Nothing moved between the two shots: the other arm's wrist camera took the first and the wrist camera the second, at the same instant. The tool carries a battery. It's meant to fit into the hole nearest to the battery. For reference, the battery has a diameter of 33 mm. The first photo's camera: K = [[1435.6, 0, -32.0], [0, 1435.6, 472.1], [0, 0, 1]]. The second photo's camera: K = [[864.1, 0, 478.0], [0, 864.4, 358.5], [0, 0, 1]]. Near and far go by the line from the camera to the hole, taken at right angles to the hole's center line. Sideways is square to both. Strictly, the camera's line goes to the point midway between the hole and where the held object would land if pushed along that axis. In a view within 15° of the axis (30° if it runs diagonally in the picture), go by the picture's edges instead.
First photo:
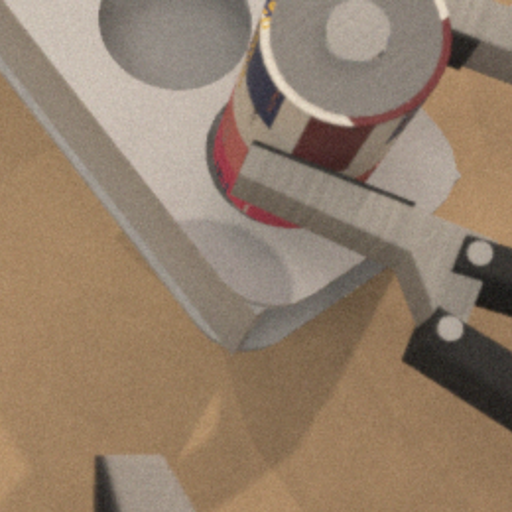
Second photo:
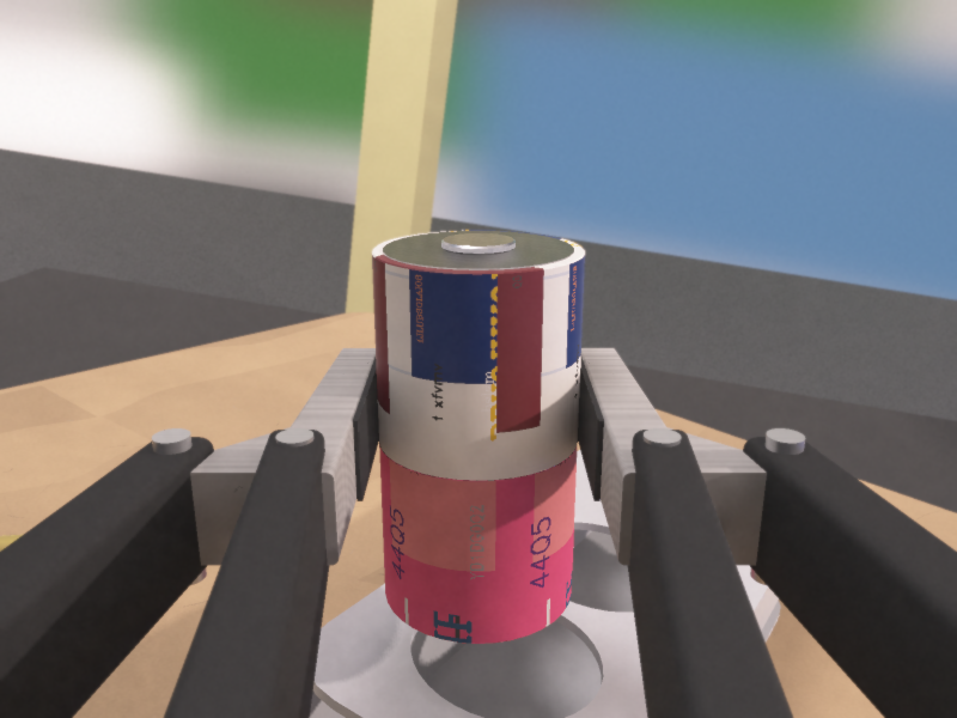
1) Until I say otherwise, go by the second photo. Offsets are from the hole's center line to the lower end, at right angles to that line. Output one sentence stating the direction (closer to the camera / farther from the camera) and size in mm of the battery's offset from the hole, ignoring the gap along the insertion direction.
The battery is 1.5 mm closer to the camera.

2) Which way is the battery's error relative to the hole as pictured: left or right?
Left

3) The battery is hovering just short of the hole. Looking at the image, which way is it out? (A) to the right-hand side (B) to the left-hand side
B

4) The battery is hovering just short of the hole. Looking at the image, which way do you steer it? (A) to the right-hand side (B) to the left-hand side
A

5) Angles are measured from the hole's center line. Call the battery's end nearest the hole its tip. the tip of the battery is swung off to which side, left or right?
right

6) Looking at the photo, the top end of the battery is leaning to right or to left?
left
